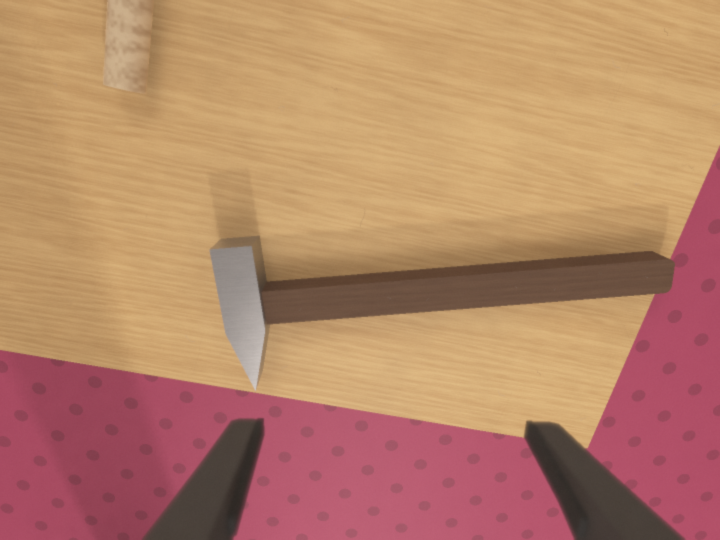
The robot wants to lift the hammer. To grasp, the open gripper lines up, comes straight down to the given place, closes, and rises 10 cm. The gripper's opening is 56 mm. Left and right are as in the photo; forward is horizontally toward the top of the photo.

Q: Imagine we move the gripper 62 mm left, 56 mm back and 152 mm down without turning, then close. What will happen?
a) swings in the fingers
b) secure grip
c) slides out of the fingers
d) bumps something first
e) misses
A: b

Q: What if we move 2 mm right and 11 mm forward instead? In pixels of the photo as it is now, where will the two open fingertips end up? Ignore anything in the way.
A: [271, 381] and [540, 384]

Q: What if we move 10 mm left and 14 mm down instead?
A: [233, 389] and [464, 392]

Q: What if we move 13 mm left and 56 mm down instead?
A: [257, 316] and [427, 319]

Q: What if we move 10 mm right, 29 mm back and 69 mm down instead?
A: [329, 373] and [478, 374]

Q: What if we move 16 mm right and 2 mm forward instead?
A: [341, 416] and [601, 419]

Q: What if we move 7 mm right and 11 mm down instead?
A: [304, 394] and [538, 397]

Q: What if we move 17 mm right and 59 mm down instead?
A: [348, 313] and [515, 315]

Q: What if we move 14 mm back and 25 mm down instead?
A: [284, 410] and [487, 412]
